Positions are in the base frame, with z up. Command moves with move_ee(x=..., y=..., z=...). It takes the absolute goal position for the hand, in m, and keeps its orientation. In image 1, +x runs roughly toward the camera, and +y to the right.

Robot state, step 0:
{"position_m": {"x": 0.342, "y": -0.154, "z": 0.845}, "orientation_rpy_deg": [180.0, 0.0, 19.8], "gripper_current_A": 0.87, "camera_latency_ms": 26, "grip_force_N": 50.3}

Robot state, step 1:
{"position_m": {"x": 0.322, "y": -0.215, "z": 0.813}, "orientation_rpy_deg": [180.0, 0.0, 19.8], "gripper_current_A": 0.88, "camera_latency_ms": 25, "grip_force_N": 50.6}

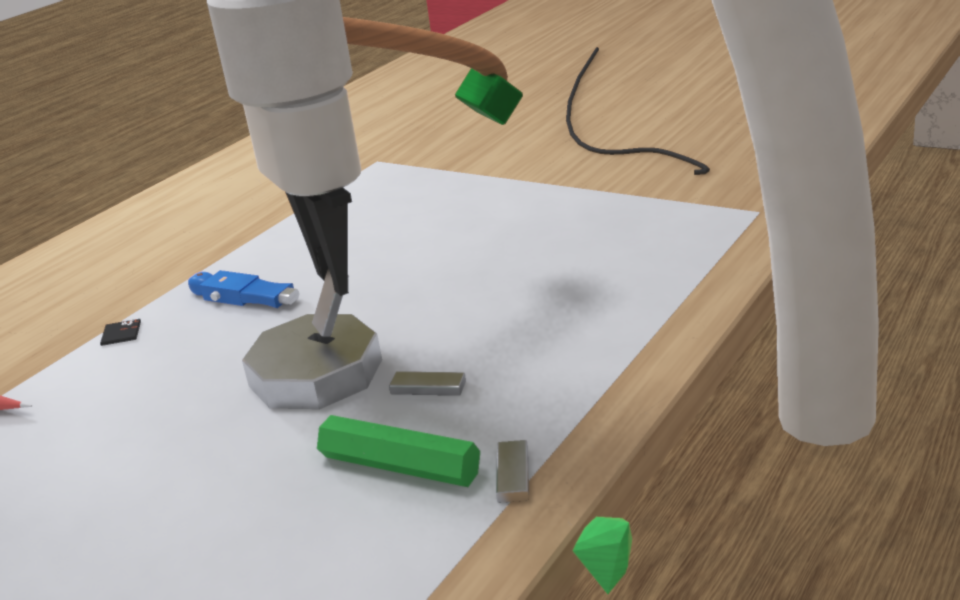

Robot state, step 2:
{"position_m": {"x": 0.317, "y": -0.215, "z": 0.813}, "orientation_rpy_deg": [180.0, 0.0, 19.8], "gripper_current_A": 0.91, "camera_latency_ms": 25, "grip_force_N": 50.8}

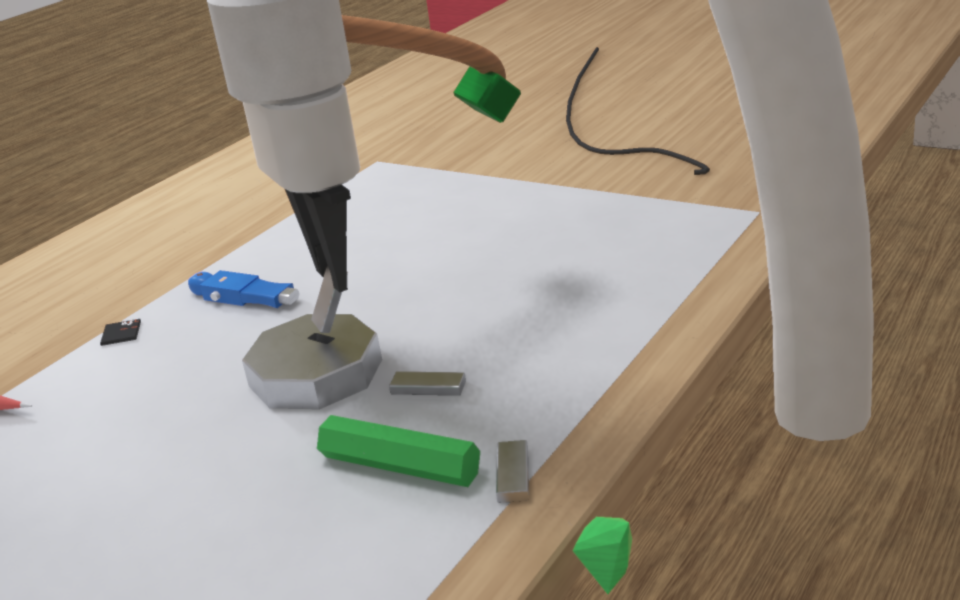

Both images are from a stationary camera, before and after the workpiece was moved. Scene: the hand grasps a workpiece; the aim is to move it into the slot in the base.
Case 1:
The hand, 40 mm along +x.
move_ee(x=0.357, y=-0.215, z=0.813)

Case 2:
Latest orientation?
[180.0, 0.0, 19.8]
